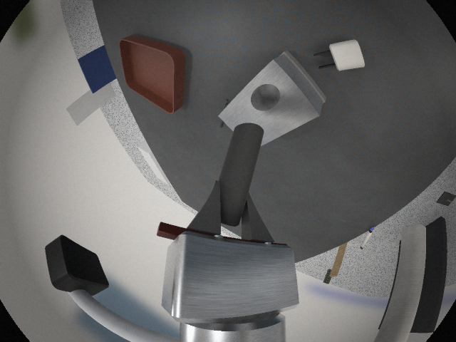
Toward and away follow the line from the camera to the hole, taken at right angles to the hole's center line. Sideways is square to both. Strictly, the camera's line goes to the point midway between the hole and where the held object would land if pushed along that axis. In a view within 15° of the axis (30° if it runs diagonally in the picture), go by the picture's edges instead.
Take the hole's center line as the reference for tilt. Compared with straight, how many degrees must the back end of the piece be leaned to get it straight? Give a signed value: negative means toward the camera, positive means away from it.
-17°
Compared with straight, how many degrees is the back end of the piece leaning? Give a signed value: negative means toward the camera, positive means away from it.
+17°
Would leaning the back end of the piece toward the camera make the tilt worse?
No
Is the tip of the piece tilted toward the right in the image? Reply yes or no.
no
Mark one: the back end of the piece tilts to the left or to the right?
right
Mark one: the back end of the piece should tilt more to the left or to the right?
left
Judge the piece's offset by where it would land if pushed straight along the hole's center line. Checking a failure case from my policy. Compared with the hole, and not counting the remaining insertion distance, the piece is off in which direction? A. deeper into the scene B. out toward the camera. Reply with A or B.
A
